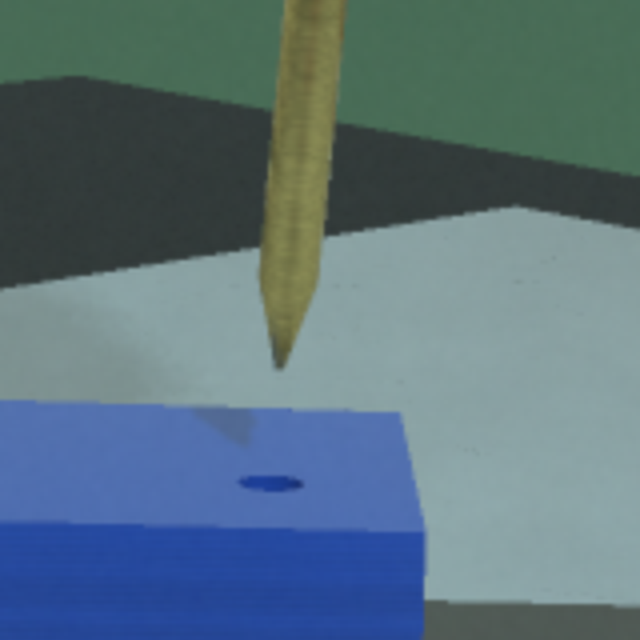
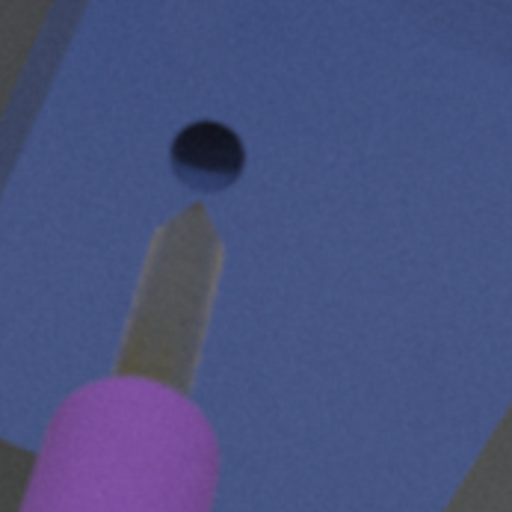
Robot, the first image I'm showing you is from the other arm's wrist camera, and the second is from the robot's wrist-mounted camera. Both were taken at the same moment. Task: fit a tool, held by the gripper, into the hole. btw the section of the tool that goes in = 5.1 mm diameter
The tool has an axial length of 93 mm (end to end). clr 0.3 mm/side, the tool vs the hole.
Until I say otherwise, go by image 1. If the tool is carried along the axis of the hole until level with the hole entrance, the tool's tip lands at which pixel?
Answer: [277, 483]
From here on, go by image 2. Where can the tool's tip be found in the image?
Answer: [199, 206]
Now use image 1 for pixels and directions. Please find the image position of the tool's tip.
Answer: [279, 370]
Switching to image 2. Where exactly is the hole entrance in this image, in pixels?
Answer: [207, 157]
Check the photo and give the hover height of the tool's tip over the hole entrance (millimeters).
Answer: 9.8 mm
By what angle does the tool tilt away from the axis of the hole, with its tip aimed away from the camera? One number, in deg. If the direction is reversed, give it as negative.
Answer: -1
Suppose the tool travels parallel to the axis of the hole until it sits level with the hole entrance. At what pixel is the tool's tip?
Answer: [201, 152]
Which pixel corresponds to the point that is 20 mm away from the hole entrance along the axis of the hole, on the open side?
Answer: [202, 272]
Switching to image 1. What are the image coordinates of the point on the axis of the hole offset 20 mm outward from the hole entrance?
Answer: [275, 249]
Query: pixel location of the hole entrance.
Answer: [270, 483]
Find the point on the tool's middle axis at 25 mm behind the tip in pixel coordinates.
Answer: [309, 70]
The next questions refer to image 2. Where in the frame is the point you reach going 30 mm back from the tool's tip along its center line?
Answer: [144, 408]
